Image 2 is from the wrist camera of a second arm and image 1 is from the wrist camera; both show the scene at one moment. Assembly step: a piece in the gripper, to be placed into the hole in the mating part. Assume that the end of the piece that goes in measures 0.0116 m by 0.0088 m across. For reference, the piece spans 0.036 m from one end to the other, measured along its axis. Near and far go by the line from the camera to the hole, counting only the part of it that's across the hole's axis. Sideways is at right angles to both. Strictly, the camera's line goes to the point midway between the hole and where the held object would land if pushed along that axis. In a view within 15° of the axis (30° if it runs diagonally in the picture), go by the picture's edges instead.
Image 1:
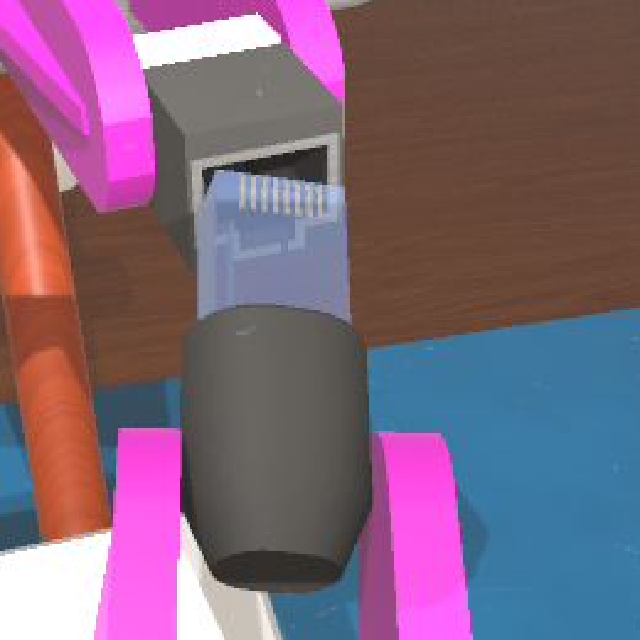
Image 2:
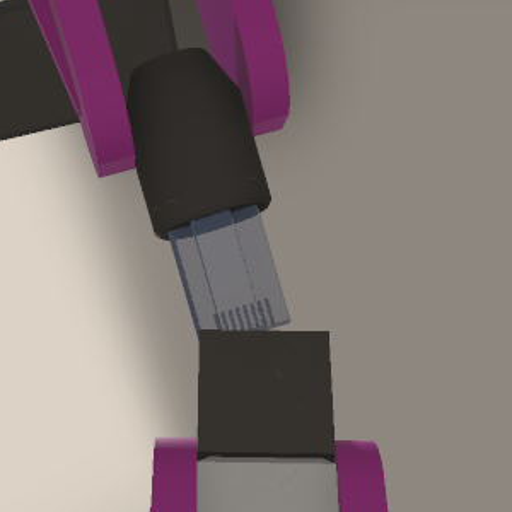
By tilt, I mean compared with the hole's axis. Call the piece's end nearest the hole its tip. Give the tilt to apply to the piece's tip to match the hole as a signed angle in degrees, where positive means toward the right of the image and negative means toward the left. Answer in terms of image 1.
-28°

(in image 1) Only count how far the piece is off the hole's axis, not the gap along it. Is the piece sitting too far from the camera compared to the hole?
No

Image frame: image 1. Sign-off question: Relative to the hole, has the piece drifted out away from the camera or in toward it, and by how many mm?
In toward the camera, 2.9 mm

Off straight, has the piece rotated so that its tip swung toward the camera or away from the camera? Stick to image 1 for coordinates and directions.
Toward the camera

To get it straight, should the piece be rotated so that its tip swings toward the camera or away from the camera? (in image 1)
Away from the camera

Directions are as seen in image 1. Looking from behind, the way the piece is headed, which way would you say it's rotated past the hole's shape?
Clockwise.
